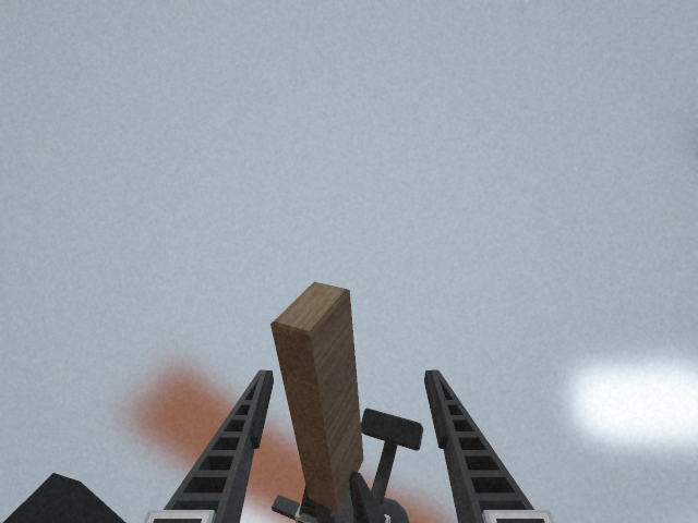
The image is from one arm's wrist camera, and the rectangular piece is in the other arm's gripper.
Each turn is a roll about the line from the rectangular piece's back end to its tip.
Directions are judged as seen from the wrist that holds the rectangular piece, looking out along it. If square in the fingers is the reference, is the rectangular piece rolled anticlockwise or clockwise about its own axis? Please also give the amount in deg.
Anticlockwise, 5 degrees
